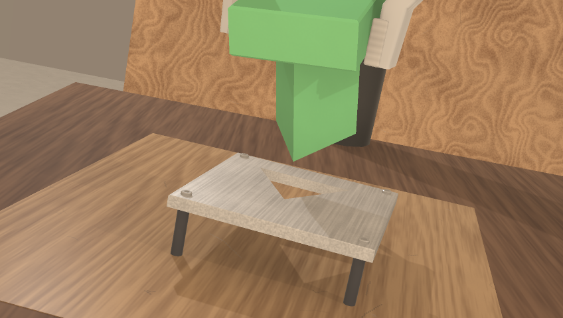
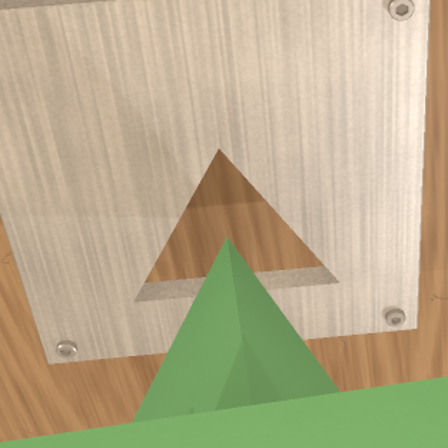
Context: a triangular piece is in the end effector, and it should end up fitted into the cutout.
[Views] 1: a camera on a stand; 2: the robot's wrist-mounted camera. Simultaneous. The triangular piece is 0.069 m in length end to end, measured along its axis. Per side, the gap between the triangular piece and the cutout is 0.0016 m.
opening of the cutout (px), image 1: (298, 185)
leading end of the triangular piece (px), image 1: (308, 138)
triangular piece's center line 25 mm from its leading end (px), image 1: (309, 89)
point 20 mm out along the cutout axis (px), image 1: (306, 144)
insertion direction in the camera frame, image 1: [-0.19, 0.95, 0.25]
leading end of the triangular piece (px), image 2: (234, 353)
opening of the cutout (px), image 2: (231, 248)
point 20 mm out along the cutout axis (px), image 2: (231, 329)
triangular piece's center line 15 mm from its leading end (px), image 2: (241, 410)
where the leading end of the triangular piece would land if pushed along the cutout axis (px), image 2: (234, 260)
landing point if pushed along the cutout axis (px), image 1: (299, 183)
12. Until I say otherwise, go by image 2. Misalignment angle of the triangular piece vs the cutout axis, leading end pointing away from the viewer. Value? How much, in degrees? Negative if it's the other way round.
18
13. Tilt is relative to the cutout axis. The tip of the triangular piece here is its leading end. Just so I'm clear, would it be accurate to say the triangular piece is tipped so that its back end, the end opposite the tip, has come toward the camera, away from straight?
Yes
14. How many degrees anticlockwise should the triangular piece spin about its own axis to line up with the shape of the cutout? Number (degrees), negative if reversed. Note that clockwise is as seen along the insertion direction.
3
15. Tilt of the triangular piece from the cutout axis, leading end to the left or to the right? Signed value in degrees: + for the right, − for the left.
-4
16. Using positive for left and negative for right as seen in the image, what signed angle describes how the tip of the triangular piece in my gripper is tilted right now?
4°
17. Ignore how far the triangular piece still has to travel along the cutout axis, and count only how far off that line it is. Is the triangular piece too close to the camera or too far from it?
Too far
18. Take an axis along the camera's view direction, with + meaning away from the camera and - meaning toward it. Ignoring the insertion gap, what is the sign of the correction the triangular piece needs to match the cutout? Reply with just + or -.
-
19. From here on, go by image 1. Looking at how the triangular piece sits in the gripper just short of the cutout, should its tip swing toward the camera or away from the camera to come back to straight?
Its tip should swing 17° toward the camera.
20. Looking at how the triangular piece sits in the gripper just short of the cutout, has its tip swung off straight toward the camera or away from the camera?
Its tip has swung 17° away from the camera.
